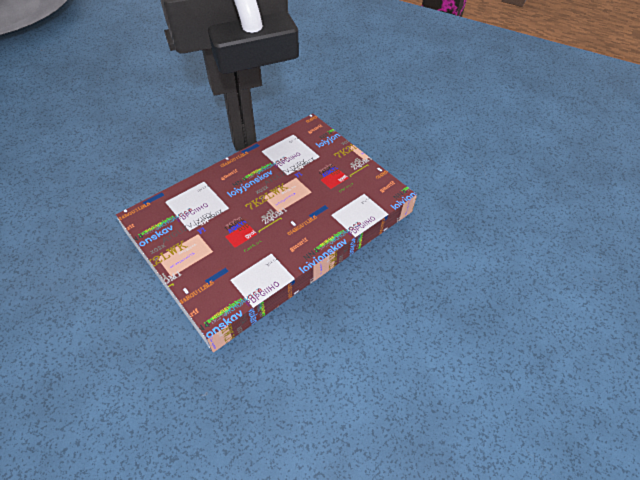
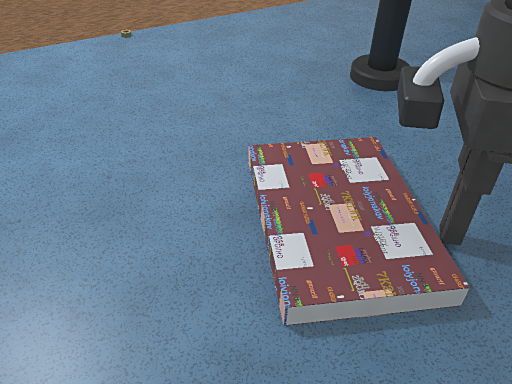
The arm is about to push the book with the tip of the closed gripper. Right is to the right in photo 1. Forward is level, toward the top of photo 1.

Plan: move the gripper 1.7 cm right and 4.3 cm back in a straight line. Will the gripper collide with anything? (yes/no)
yes
